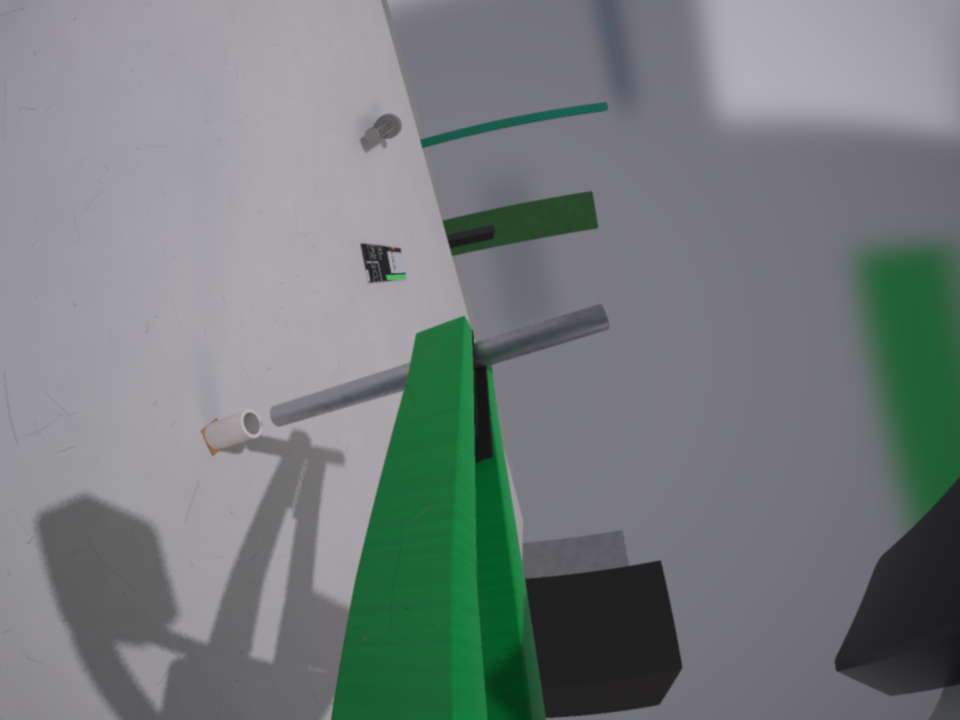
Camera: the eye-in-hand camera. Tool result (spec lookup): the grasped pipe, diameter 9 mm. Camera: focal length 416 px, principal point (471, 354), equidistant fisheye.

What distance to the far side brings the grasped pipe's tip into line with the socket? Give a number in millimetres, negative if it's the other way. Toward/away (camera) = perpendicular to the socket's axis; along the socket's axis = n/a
-4
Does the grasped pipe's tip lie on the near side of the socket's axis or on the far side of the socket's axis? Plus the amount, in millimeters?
far side, 4 mm
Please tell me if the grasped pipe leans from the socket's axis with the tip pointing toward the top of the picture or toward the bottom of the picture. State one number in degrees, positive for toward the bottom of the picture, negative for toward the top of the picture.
-2
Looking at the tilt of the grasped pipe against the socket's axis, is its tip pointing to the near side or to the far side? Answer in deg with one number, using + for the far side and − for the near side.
-3
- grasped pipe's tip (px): (276, 416)
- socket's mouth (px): (251, 423)
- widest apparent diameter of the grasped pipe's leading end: 22 px
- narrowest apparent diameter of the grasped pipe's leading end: 13 px
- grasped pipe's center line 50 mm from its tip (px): (380, 384)
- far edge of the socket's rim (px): (259, 420)
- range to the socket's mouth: 18.4 cm
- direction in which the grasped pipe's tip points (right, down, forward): [-0.94, 0.29, 0.19]
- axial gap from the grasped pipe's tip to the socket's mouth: 12 mm
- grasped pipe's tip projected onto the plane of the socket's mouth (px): (258, 422)
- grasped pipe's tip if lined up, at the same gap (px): (270, 416)
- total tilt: 4°
